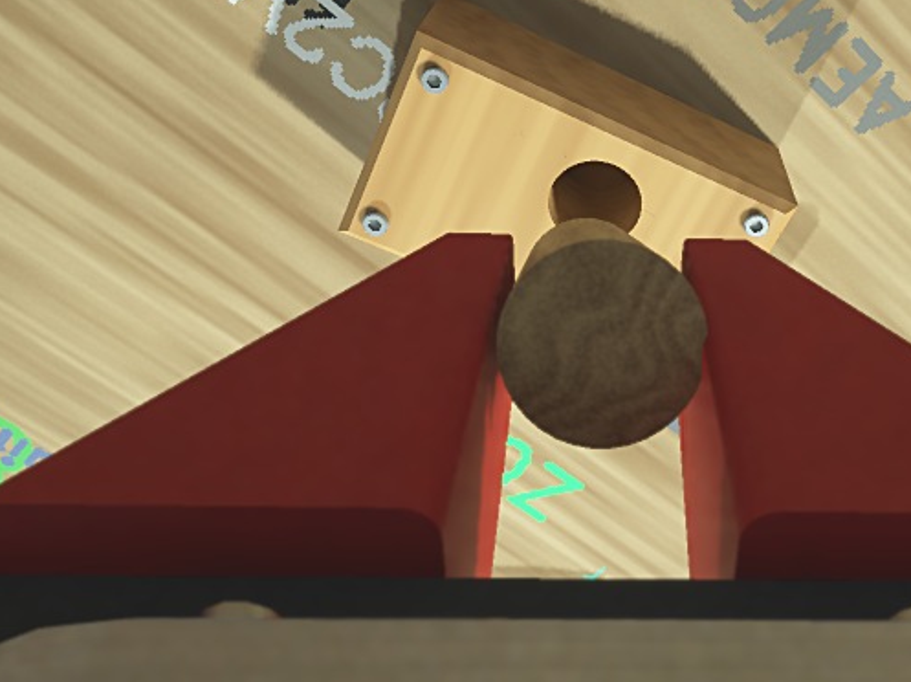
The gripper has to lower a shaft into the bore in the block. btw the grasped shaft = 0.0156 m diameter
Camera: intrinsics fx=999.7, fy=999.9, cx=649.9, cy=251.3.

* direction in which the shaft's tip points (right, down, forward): [-0.09, -0.06, 0.99]

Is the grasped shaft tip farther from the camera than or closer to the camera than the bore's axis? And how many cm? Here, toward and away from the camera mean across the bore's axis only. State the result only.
closer, 1.08 cm

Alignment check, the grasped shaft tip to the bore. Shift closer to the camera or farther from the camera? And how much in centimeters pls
farther, 1.08 cm
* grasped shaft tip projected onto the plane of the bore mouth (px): x=596, y=145
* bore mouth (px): x=595, y=204
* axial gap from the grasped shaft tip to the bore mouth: 4.47 cm
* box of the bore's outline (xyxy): [548, 160, 641, 245]

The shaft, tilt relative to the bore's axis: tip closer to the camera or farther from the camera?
farther

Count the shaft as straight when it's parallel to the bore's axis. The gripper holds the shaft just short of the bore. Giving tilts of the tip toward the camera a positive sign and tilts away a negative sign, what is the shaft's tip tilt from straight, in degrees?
-25°
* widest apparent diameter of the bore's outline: 94 px
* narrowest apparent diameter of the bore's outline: 84 px
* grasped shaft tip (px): x=585, y=280

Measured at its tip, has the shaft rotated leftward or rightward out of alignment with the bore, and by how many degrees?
Leftward, 2°
